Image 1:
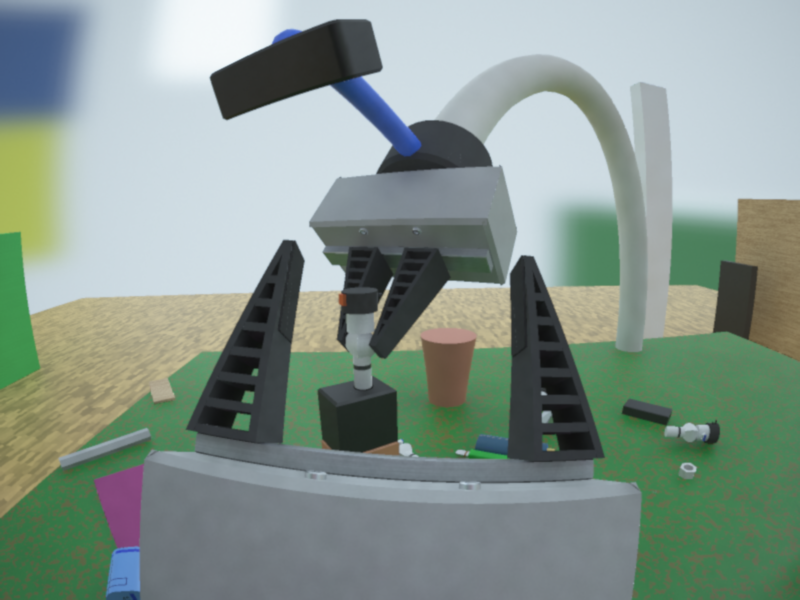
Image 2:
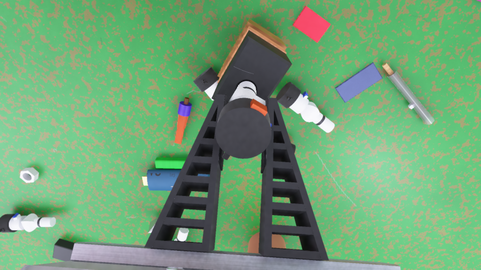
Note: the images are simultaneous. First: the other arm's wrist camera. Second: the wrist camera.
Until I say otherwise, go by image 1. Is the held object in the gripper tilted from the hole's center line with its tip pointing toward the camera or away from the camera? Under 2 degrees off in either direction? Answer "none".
none
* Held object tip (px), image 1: (363, 386)
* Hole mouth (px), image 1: (363, 386)
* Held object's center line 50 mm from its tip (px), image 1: (359, 293)
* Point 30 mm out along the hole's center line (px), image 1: (361, 332)
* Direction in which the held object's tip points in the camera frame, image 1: [0.02, 0.98, 0.19]
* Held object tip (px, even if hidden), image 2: (246, 90)
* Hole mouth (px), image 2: (246, 90)
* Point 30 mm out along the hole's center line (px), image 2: (244, 111)
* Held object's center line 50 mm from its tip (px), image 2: (243, 132)
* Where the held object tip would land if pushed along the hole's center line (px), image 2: (246, 90)
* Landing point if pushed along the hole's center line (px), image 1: (363, 386)
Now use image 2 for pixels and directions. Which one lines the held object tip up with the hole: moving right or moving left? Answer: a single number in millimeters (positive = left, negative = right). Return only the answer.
0.1
